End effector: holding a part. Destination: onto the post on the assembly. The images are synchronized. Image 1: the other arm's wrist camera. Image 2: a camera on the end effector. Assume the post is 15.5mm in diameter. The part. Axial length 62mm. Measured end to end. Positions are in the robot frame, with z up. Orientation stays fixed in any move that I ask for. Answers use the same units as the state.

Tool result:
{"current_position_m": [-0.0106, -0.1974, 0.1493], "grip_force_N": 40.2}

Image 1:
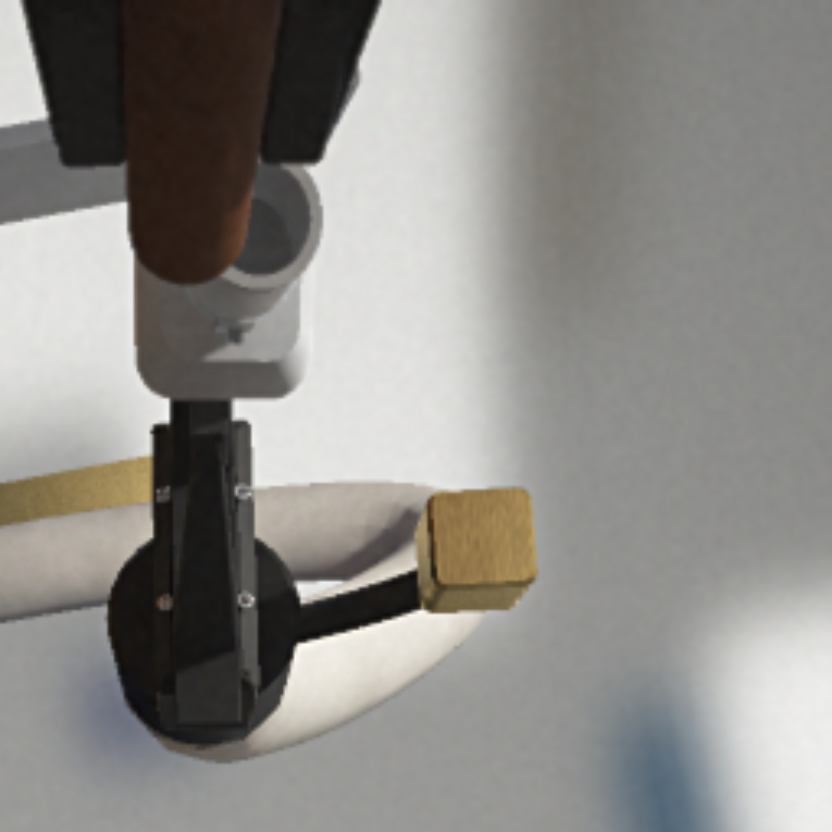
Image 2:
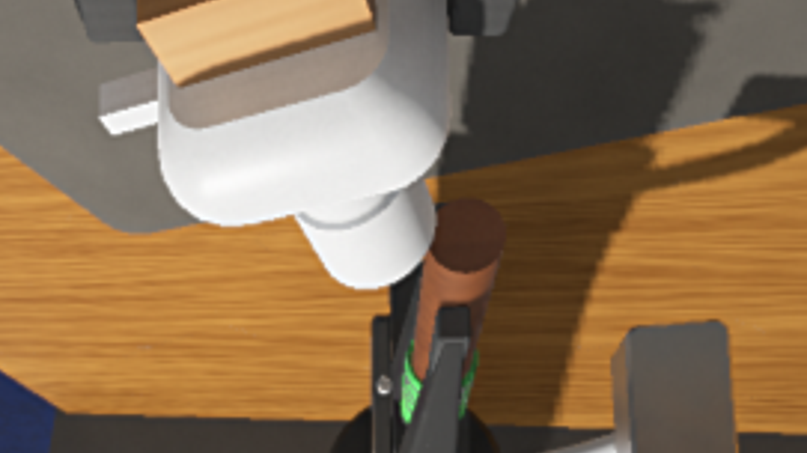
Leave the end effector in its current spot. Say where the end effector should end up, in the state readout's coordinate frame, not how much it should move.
[-0.0106, -0.1974, 0.1493]

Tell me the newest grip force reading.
40.2 N
